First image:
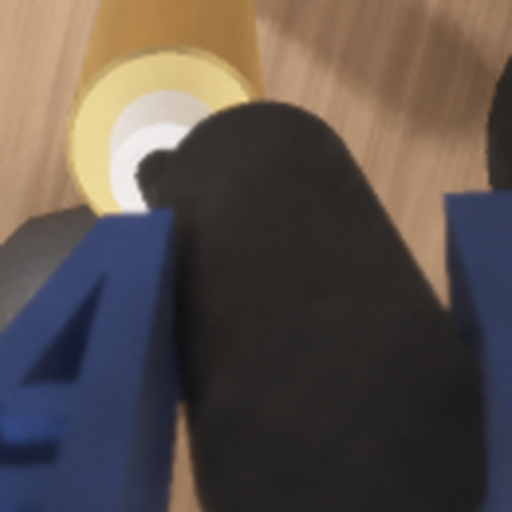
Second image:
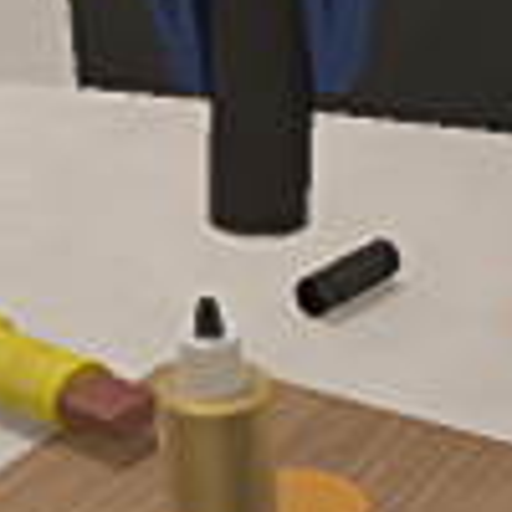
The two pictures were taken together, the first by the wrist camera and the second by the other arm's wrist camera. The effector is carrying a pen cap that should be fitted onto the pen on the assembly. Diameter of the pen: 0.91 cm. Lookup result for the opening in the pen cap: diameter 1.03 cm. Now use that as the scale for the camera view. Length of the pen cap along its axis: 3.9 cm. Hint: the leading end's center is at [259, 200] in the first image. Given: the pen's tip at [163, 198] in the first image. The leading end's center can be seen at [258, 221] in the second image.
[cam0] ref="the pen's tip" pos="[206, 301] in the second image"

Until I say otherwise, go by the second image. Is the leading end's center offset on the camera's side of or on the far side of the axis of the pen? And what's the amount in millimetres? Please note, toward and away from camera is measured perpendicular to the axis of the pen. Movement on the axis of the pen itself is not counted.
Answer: 0.6 mm to the far side
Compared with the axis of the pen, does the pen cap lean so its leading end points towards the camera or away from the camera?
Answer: Towards
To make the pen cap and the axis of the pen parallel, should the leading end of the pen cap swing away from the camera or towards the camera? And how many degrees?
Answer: 1.9° away
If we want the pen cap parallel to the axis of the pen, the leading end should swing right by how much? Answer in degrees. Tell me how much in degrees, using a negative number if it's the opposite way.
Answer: +5.2
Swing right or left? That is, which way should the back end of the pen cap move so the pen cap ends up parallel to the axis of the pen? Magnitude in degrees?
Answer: 5.2° left
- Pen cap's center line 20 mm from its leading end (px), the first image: [295, 302]
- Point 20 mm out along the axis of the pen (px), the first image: [153, 312]
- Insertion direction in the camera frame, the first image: [-0.09, -0.14, 0.99]
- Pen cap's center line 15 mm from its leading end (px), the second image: [261, 113]
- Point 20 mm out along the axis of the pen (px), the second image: [195, 161]
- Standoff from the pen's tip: 10.8 mm
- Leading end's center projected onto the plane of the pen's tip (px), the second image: [262, 295]
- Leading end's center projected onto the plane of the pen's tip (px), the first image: [255, 148]
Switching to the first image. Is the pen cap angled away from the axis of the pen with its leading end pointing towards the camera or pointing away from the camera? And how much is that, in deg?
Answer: 3.9° away
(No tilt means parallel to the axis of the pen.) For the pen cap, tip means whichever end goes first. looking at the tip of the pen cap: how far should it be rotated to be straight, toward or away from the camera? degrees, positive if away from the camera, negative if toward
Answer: -3.9°
